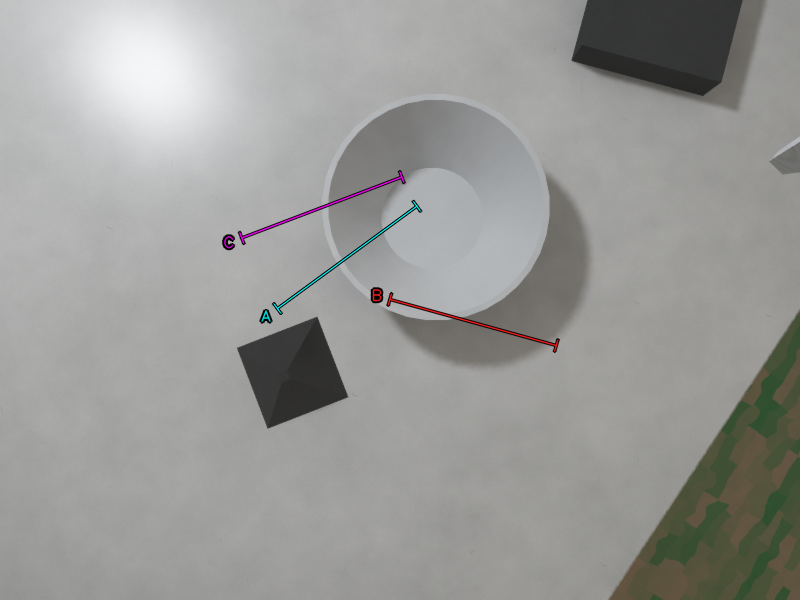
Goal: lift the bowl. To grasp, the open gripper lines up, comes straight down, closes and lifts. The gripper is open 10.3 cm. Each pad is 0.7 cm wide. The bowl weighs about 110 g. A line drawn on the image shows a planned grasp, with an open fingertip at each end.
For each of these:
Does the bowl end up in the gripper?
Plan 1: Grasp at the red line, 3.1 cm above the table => No
